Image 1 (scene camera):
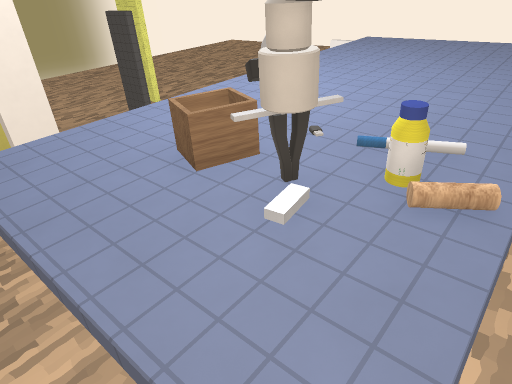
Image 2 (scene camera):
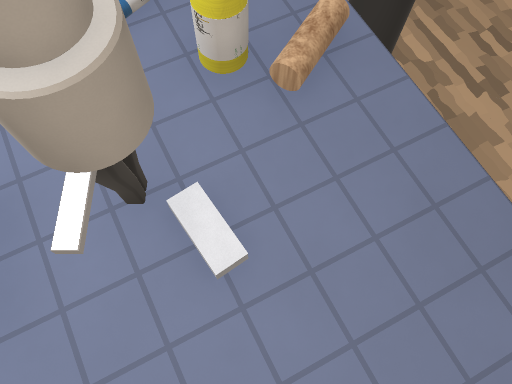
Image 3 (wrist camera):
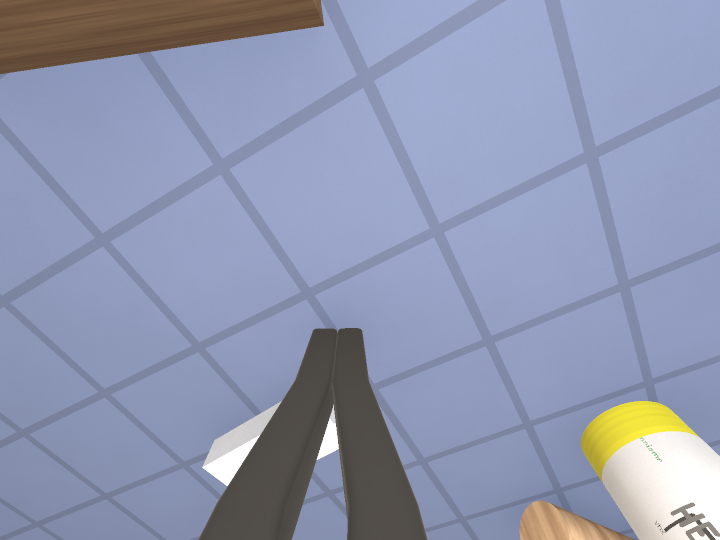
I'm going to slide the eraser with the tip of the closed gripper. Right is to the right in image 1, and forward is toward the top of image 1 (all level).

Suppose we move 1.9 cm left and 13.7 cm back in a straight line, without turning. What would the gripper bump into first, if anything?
The eraser
